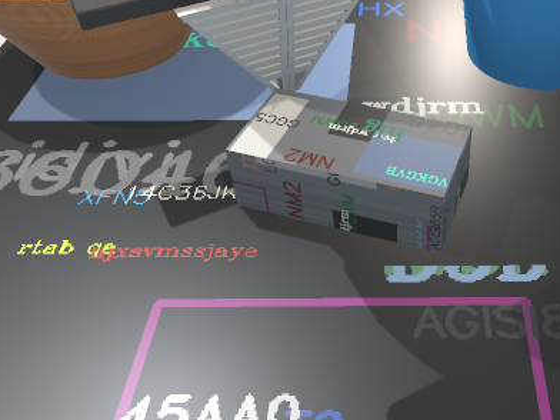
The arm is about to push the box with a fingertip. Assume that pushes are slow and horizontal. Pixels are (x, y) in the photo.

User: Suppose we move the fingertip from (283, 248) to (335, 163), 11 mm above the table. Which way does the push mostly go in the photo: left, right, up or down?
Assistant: up

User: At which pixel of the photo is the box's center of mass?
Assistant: (353, 165)

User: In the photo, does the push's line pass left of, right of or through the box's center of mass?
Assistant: Left of it

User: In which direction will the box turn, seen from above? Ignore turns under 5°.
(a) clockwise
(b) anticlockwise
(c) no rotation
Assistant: a
